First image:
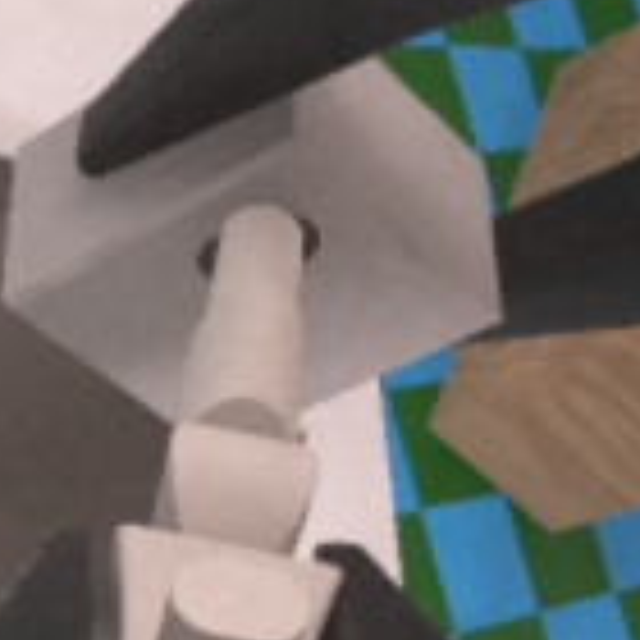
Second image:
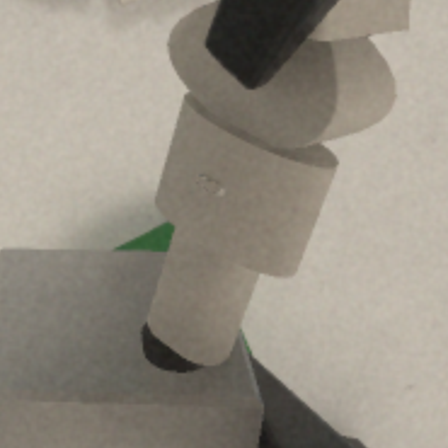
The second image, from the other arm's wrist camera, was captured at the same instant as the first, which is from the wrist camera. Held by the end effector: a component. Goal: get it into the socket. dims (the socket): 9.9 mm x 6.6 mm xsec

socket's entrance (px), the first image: (257, 251)
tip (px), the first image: (258, 251)
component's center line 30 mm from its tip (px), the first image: (218, 557)
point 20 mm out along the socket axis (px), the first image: (261, 468)
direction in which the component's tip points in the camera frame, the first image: [0.19, -0.69, 0.70]
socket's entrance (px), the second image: (174, 343)
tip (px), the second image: (187, 339)
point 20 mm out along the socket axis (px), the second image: (192, 166)
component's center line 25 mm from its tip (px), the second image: (262, 112)
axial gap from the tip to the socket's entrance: 1.2 mm
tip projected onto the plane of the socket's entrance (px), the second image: (186, 348)
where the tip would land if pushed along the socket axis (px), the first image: (258, 238)
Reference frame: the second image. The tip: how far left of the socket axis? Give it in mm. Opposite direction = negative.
-1.2
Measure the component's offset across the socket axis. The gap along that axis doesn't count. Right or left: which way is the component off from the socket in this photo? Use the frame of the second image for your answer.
It's off to the right.
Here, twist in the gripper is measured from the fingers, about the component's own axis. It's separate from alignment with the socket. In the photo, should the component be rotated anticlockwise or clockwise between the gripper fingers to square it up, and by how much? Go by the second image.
It should be rotated 6° anticlockwise between the fingers.
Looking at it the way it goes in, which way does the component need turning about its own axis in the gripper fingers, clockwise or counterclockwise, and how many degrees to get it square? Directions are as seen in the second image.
6° counterclockwise
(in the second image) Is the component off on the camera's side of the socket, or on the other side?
the camera's side
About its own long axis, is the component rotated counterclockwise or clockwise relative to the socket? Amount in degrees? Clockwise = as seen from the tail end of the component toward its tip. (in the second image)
counterclockwise, 41°
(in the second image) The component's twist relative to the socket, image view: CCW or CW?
CCW
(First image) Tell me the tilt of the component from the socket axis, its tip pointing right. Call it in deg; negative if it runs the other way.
+5
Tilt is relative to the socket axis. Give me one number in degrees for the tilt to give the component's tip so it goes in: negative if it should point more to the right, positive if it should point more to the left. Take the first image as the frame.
+5°
